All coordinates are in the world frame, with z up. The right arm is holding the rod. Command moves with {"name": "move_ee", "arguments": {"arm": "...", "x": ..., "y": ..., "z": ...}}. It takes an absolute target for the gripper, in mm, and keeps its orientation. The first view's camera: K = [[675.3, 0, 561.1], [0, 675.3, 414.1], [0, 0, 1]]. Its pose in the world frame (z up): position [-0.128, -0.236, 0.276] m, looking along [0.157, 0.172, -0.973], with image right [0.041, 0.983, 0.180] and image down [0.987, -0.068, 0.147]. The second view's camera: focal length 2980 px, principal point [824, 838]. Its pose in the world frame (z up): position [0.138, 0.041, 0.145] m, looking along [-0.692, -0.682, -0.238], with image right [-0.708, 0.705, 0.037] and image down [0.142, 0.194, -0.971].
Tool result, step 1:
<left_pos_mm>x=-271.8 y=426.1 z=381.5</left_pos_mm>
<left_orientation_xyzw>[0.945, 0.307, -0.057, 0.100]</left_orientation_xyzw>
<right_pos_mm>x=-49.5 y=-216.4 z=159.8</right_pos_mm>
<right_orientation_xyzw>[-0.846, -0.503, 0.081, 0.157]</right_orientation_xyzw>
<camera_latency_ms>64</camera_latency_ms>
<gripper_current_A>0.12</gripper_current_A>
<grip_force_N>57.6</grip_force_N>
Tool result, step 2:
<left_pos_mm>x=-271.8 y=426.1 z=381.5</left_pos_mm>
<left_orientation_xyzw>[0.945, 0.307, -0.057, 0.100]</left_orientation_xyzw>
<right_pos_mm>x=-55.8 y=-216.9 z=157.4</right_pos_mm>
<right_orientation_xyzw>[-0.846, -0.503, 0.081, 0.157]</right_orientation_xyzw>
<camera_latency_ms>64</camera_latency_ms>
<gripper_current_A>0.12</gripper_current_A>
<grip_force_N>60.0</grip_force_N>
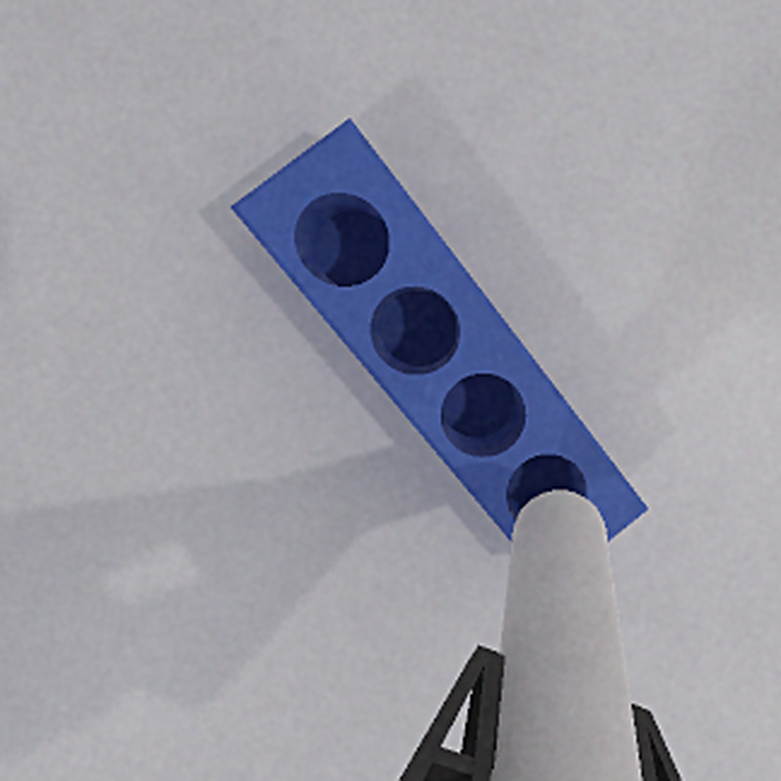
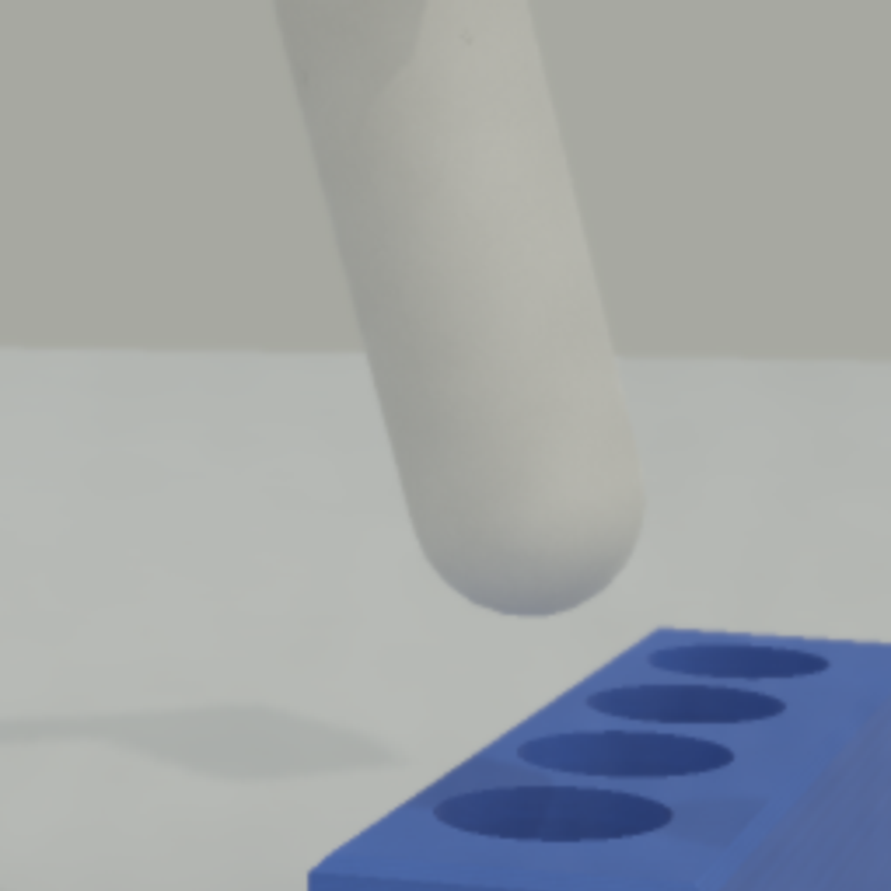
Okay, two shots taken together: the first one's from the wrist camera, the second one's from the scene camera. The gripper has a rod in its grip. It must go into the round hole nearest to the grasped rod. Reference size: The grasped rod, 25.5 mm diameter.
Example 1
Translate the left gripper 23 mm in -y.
{"name": "move_ee", "arguments": {"arm": "left", "x": -271.8, "y": 403.1, "z": 381.5}}

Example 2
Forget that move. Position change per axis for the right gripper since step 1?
x=-6.3 y=-0.5 z=-2.4
